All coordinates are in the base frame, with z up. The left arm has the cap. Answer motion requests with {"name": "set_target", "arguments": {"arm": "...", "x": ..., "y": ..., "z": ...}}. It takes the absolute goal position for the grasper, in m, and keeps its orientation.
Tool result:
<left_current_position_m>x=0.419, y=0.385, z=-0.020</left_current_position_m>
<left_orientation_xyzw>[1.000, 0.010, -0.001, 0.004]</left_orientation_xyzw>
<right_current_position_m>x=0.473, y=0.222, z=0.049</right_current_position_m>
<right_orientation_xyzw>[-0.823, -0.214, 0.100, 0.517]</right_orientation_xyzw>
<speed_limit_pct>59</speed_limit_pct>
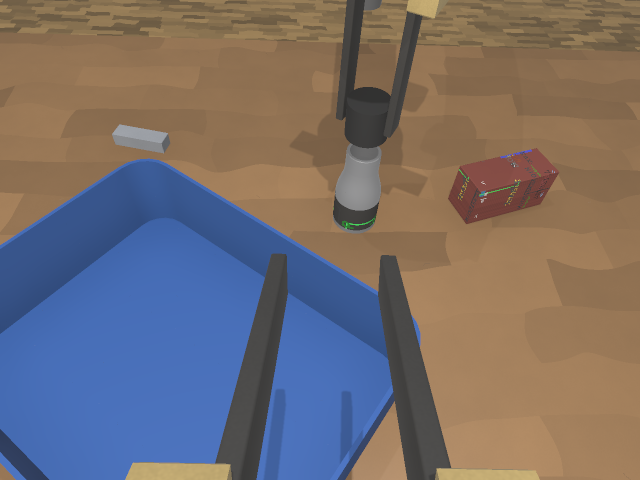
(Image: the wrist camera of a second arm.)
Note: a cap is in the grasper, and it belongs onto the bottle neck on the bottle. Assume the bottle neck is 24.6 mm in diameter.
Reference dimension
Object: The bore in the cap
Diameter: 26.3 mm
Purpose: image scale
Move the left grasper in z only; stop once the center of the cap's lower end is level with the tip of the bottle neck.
{"name": "set_target", "arguments": {"arm": "left", "x": 0.419, "y": 0.385, "z": -0.034}}
